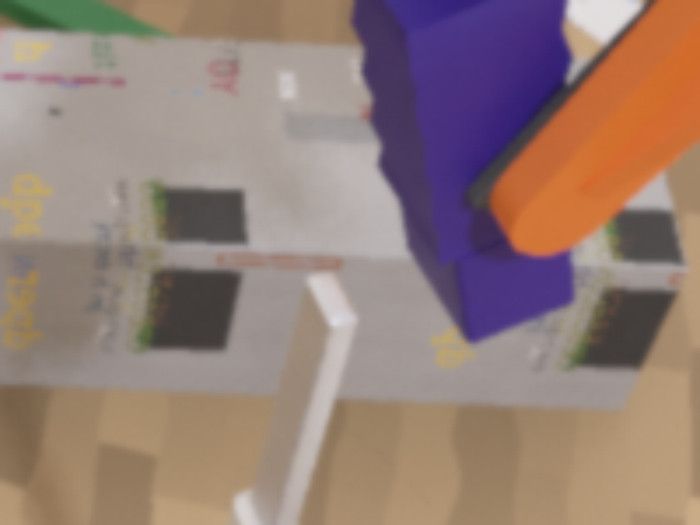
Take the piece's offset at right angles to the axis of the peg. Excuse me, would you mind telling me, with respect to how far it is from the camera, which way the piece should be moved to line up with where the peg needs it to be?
Farther from the camera

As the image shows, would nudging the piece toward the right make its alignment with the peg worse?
Yes

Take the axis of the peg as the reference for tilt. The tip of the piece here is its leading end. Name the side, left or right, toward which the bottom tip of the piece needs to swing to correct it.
left

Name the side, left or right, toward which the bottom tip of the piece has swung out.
right
